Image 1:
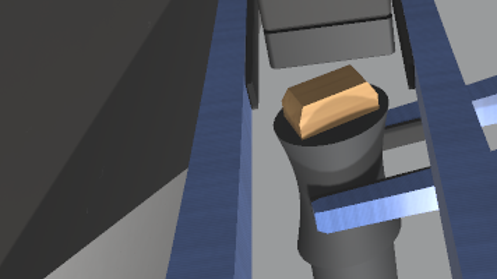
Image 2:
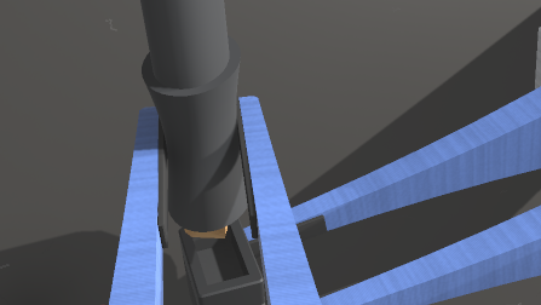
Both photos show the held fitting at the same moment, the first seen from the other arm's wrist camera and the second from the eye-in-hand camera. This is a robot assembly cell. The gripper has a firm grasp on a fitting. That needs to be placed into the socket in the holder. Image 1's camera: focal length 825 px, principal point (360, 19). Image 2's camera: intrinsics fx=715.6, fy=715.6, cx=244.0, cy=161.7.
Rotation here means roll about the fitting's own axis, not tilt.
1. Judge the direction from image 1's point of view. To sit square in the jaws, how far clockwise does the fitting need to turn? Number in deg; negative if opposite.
13

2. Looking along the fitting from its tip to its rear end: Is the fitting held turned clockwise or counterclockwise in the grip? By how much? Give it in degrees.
Counterclockwise, 13 degrees

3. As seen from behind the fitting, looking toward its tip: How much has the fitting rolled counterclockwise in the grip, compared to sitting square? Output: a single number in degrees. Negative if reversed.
-13

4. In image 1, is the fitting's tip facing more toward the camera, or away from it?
Toward
